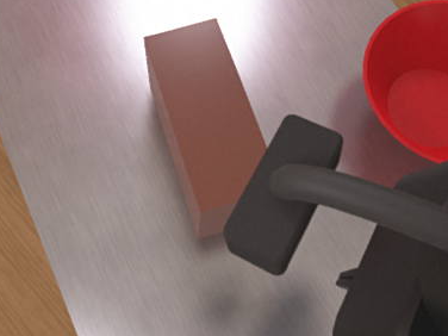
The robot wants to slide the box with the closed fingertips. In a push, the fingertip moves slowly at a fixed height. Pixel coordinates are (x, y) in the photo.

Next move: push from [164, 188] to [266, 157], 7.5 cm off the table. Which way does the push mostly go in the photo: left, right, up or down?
right

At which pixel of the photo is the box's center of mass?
[207, 130]

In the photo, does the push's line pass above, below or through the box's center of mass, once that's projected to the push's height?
Below it

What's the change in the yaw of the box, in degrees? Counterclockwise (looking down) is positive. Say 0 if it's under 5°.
43
